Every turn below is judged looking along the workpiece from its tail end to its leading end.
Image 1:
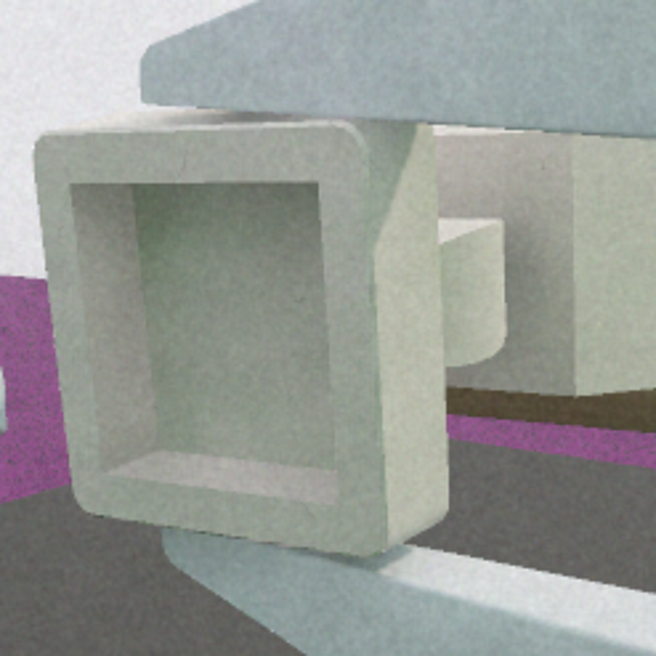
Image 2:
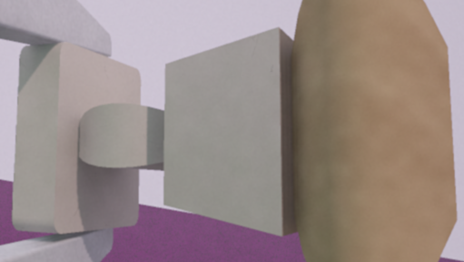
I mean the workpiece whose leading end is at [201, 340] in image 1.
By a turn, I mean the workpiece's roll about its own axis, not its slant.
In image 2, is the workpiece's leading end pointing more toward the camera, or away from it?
Away
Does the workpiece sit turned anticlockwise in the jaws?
No
